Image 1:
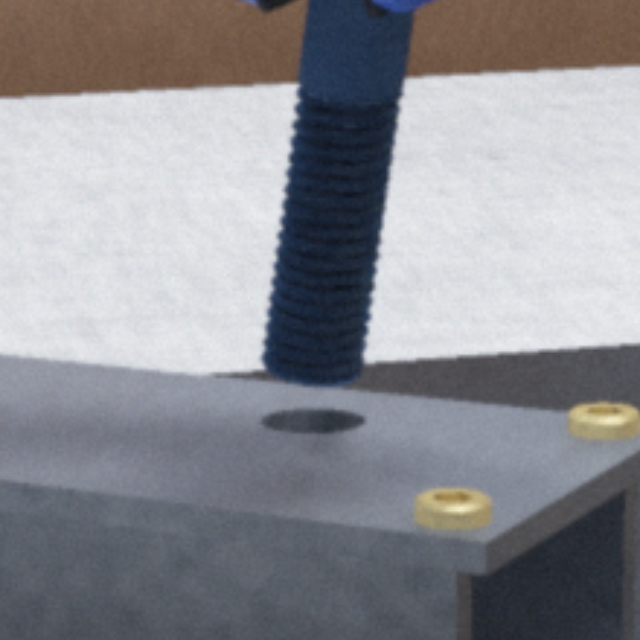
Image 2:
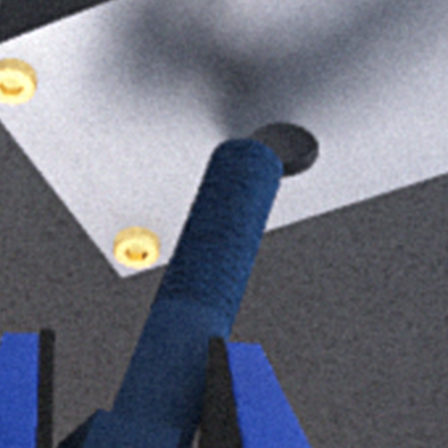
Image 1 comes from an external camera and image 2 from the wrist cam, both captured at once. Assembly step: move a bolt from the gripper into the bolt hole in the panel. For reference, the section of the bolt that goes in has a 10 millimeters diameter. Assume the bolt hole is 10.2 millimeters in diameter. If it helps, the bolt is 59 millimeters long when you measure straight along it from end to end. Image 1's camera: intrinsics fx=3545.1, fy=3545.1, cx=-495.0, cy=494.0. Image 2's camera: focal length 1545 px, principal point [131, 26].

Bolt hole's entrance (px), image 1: [312, 420]
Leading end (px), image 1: [311, 367]
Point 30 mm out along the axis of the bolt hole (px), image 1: [312, 119]
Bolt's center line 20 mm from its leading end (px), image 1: [338, 175]
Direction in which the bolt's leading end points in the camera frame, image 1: [-0.02, 0.89, 0.46]
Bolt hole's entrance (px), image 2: [281, 150]
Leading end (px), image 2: [247, 164]
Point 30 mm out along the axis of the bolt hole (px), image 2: [284, 321]
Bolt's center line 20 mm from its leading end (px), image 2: [208, 272]
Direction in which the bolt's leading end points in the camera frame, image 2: [0.29, -0.58, 0.76]
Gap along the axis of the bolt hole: 7 mm
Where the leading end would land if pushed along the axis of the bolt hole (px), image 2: [247, 129]
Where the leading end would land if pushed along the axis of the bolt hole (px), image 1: [311, 435]

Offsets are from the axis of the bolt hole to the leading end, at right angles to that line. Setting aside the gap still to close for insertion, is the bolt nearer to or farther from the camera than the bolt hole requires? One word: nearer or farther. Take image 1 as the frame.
nearer

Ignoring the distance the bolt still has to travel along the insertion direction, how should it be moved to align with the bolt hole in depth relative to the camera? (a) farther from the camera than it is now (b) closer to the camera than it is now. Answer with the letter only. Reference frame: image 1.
a

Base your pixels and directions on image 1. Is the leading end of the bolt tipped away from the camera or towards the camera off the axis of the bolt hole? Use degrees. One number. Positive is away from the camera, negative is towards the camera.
11

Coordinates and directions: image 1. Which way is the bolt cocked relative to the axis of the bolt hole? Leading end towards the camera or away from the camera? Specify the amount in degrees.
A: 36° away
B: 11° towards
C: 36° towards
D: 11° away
D

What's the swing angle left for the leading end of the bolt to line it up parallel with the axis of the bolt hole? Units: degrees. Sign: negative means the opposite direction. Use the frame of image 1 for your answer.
-7

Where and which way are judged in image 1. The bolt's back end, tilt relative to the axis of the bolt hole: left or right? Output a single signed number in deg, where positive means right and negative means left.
7

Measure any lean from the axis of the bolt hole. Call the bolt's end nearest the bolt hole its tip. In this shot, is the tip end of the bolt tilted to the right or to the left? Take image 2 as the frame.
It's tilted to the right.
